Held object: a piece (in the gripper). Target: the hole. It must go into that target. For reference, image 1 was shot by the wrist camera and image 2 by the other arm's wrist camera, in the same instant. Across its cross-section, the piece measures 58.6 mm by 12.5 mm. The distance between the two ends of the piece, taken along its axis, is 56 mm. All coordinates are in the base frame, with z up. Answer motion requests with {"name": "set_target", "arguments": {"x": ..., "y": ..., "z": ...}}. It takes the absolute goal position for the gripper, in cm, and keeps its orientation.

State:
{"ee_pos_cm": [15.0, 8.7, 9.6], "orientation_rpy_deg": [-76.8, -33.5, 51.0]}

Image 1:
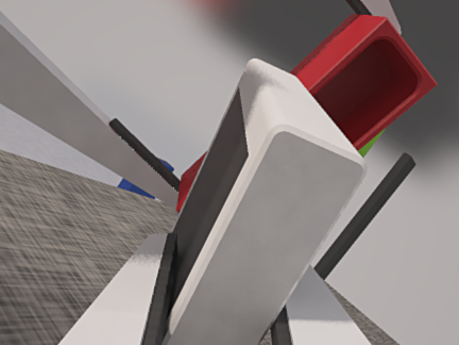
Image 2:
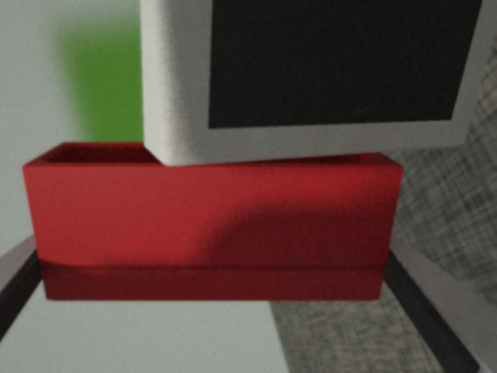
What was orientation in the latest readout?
[-76.8, -33.5, 51.0]
